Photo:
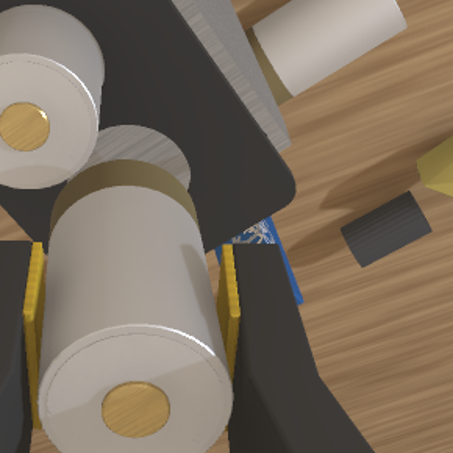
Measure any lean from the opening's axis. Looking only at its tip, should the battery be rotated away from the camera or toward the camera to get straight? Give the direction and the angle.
Toward the camera, 2.2°

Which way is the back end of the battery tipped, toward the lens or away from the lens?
Toward the lens

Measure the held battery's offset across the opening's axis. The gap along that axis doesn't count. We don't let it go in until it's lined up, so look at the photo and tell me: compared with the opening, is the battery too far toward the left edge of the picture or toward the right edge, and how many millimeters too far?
Toward the left edge, 0.7 mm

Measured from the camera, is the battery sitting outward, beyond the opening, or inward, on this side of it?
Inward

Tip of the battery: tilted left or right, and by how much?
Left by 2.5°

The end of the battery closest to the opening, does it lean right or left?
It leans left.

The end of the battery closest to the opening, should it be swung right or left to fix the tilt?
It should be swung right.
